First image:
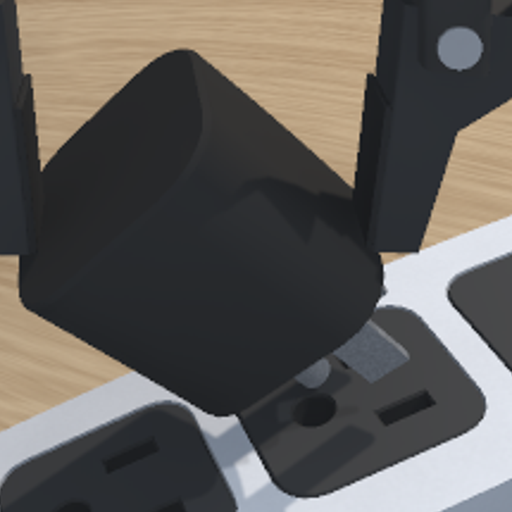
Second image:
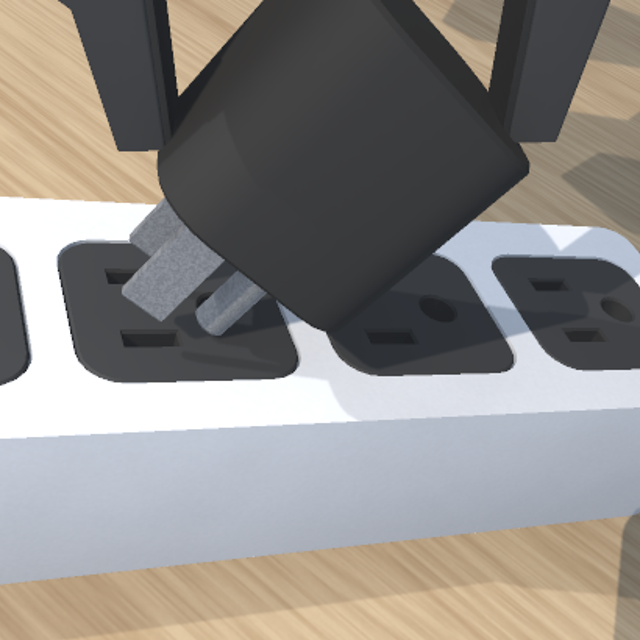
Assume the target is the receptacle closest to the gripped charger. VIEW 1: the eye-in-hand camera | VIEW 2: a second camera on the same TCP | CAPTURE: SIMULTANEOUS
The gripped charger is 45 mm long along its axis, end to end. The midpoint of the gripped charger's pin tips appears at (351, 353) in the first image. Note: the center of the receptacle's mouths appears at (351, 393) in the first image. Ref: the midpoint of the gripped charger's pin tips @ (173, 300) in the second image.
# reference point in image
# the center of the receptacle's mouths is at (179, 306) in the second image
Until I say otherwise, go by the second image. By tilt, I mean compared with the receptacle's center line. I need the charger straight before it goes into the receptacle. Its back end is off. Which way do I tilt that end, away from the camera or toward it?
Toward the camera.
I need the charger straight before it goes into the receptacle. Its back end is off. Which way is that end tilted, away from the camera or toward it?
Away from the camera.
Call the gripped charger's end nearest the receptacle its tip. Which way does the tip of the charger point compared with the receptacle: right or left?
Left
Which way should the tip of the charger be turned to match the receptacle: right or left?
Right
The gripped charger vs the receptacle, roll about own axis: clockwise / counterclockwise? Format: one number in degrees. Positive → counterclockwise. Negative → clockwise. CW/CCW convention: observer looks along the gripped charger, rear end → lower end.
-16
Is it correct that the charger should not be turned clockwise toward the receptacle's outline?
Yes
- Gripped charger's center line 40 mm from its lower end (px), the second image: (399, 80)
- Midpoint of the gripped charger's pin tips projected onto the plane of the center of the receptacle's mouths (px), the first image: (355, 373)
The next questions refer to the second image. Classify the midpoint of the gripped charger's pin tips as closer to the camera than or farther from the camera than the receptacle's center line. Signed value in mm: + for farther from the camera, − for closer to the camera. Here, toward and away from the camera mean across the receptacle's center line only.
-3.7
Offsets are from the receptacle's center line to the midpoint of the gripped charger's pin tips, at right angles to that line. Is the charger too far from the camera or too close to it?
Too close to the camera, by 3.7 mm.
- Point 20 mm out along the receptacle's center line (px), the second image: (206, 185)
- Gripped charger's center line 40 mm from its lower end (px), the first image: (137, 195)
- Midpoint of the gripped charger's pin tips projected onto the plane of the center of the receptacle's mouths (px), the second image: (169, 322)
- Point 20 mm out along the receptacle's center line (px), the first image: (328, 282)
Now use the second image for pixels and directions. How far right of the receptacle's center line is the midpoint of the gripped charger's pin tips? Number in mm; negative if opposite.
-0.9
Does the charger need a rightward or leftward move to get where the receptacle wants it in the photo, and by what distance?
Rightward, 0.9 mm
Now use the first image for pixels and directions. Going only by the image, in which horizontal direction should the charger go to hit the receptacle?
Leftward
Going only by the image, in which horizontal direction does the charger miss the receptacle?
Rightward
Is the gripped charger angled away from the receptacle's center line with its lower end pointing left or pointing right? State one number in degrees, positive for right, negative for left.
+29
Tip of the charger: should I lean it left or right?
Left.
